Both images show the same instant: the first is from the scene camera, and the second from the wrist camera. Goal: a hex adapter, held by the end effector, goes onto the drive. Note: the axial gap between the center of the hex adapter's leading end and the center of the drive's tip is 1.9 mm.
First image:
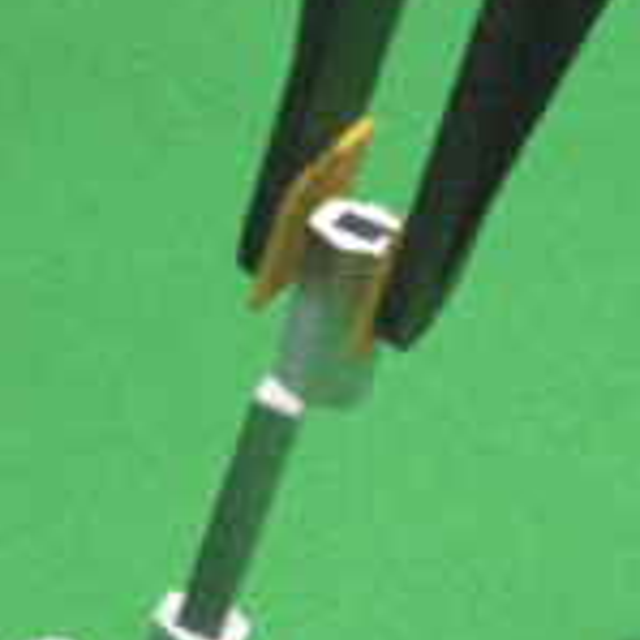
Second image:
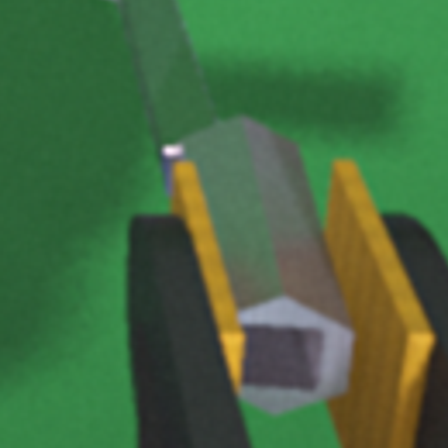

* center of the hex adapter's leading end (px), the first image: (320, 386)
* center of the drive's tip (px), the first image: (283, 394)
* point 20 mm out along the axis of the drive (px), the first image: (330, 264)
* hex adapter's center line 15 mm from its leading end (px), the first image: (346, 282)
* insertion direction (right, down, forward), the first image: [-0.32, 0.77, 0.55]
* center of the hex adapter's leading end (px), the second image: (236, 165)
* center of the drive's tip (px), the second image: (196, 172)
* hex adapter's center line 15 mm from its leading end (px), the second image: (262, 282)
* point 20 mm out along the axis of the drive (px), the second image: (246, 339)
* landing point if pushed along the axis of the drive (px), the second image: (232, 151)
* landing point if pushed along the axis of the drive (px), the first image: (315, 398)
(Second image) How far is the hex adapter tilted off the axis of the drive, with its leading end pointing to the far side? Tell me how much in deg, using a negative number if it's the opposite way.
3
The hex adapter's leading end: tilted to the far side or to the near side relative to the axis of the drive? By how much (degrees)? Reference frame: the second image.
3 degrees to the far side
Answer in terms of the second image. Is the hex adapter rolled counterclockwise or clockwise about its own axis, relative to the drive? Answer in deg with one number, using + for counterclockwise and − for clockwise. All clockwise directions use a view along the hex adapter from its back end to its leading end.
-7
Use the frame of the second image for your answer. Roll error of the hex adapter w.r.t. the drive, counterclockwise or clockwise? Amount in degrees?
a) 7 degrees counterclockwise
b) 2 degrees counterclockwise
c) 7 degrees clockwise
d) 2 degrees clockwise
c
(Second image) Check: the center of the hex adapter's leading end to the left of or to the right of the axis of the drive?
right
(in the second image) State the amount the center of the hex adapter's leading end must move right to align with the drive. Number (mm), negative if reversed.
-4.0
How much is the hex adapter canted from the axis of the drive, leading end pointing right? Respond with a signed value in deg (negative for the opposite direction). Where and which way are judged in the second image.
5
